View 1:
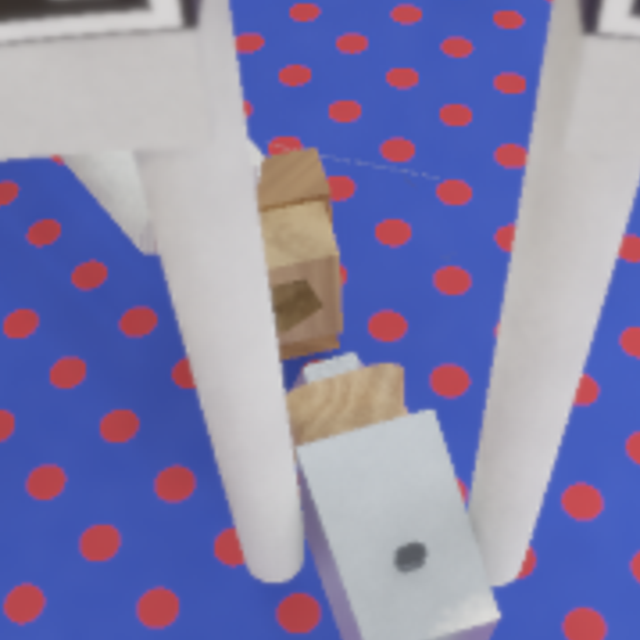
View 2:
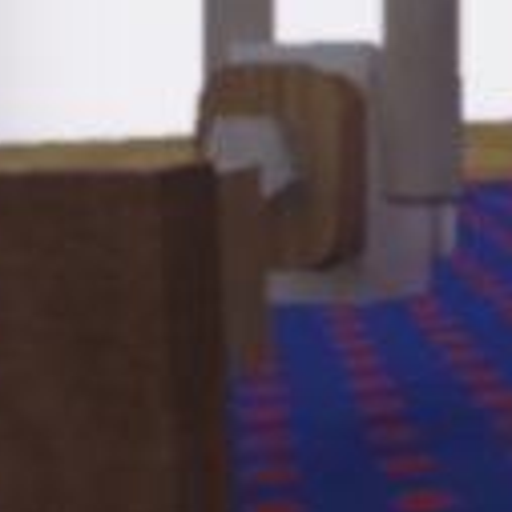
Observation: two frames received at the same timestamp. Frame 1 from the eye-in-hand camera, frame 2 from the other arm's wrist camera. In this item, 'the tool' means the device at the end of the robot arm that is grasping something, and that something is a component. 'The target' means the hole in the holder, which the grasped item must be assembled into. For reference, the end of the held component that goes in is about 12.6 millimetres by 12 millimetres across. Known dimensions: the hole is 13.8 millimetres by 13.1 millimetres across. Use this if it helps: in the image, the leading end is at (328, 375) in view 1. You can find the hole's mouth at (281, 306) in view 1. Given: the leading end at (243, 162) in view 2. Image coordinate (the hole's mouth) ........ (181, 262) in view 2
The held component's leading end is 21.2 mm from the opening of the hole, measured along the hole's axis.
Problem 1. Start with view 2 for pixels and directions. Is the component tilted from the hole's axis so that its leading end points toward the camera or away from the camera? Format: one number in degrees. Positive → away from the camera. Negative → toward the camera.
-6

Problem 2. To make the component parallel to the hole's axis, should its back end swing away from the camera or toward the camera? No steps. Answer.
Toward

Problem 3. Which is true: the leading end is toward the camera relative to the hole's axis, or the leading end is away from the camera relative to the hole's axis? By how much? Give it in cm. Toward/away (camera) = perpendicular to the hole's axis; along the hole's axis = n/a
Away, 0.1 cm

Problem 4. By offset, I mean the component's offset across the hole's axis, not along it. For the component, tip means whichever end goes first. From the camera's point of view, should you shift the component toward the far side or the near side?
The near side

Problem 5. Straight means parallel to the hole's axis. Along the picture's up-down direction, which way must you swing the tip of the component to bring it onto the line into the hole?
Downward

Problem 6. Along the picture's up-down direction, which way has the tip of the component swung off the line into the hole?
Upward
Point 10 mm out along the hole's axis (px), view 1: (294, 354)
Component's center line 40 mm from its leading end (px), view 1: (414, 627)
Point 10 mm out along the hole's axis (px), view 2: (226, 249)
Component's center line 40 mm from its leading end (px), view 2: (359, 180)
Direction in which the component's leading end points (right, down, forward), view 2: [-0.39, -0.07, -0.92]
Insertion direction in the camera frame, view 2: [-0.45, 0.07, -0.89]
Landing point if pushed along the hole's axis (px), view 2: (149, 180)
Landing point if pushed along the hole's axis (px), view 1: (298, 269)

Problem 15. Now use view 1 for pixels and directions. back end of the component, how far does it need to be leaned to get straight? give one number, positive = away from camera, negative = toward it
-9°
